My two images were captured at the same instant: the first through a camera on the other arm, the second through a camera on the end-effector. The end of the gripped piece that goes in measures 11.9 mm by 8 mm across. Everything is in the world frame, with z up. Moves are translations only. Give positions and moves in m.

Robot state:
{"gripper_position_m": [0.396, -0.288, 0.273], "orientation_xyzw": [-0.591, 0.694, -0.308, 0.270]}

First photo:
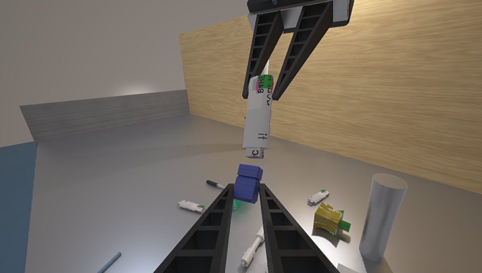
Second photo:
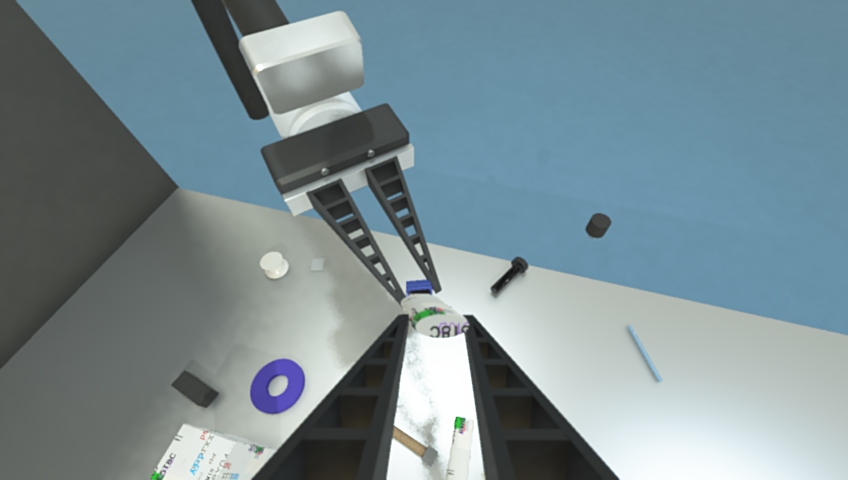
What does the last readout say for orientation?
[-0.591, 0.694, -0.308, 0.270]
